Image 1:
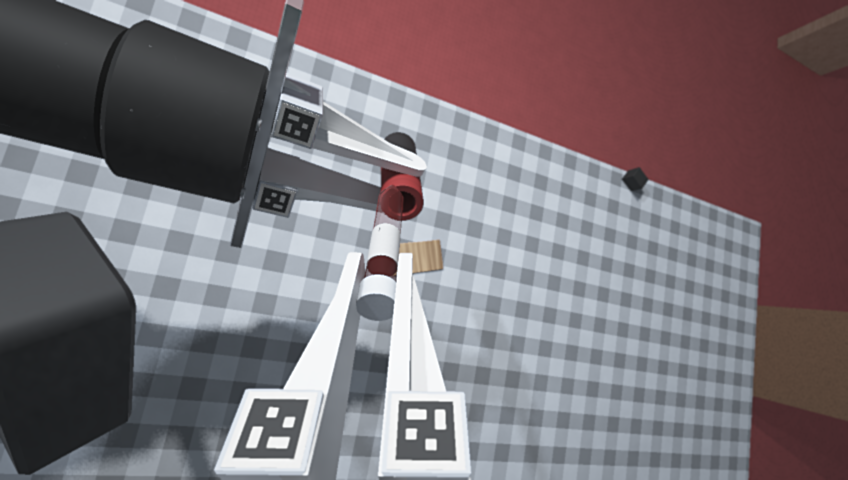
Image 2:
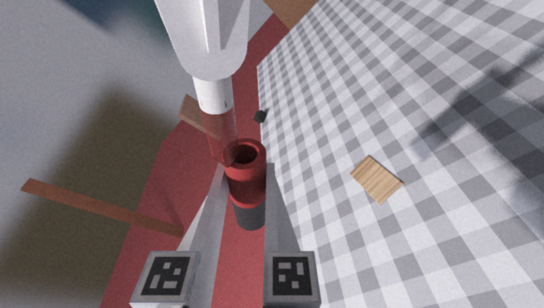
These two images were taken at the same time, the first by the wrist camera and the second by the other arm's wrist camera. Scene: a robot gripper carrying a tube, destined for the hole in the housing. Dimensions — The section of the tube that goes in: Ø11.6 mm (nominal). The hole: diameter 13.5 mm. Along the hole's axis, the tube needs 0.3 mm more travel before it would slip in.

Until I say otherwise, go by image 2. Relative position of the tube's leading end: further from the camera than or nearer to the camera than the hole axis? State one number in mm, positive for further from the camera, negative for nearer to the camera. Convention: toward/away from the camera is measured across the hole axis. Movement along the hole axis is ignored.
-6.6

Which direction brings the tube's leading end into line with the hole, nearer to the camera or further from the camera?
Further

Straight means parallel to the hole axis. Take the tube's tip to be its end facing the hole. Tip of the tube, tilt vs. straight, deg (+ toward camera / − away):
-5°

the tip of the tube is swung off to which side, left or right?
left

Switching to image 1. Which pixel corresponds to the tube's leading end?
(392, 187)

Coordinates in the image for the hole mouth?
(402, 203)

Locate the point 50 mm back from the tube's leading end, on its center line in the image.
(383, 256)

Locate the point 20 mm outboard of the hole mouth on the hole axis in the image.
(403, 228)

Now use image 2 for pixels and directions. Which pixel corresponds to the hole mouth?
(244, 152)

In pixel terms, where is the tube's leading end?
(227, 165)

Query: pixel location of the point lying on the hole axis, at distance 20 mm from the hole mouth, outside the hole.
(240, 121)

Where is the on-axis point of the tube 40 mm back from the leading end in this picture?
(215, 95)

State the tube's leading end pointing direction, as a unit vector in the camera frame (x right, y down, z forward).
[-0.04, 0.62, 0.78]

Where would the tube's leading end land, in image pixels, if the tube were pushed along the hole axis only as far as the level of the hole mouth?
(227, 165)

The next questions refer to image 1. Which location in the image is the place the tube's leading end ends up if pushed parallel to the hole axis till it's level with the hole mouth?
(392, 186)
